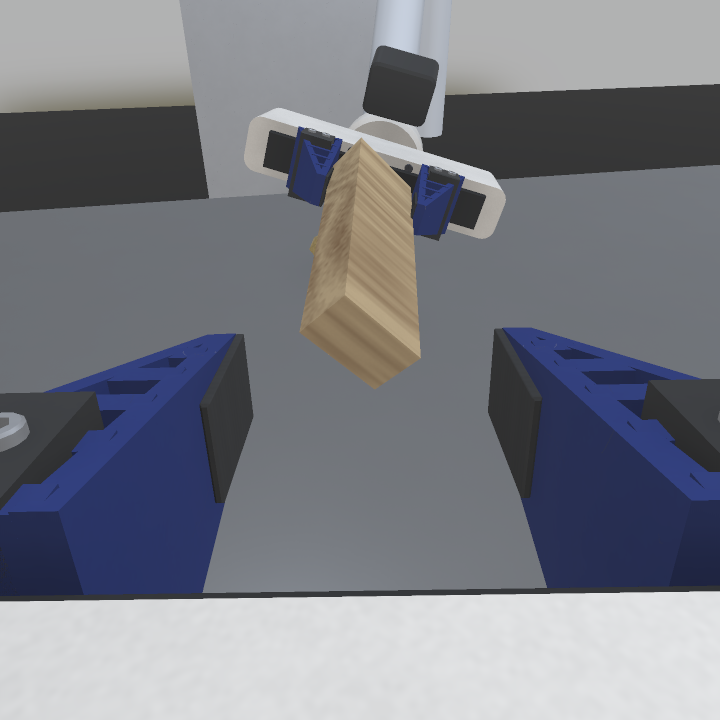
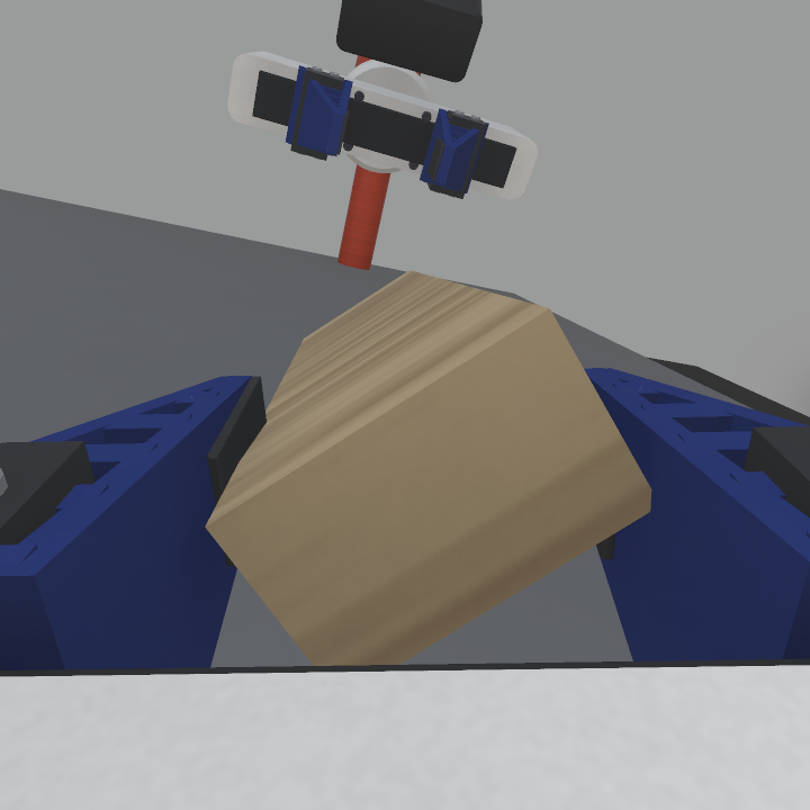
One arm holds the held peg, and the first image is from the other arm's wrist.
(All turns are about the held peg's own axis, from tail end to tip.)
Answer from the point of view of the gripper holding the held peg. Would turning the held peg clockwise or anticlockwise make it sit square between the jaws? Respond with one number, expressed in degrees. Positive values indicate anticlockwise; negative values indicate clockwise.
-30.8
